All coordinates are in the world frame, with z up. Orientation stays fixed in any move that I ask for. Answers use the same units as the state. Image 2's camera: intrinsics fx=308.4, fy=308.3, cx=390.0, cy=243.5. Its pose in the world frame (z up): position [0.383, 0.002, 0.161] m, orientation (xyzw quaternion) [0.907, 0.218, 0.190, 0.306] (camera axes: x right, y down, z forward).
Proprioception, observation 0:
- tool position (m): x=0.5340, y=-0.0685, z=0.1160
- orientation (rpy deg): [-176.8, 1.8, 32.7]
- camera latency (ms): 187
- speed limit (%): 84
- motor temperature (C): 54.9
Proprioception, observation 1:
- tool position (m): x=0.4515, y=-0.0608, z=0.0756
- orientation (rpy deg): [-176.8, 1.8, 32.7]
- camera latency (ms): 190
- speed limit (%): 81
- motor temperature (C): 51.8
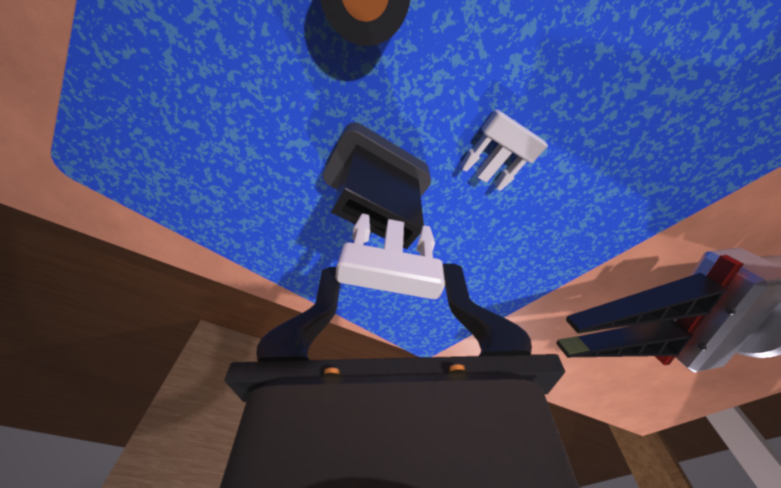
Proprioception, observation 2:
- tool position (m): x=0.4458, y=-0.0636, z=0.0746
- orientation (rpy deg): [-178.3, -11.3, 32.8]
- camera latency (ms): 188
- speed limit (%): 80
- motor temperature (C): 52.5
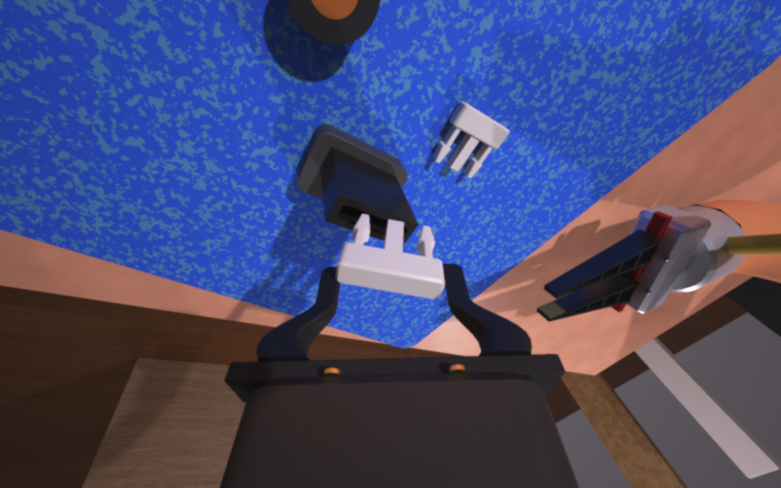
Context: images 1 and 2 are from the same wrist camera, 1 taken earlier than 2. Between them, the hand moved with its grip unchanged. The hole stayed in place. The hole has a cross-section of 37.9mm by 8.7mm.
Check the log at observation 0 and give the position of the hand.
x=0.5340, y=-0.0685, z=0.1160
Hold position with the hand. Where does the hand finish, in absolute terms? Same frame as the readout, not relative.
x=0.4458, y=-0.0636, z=0.0746
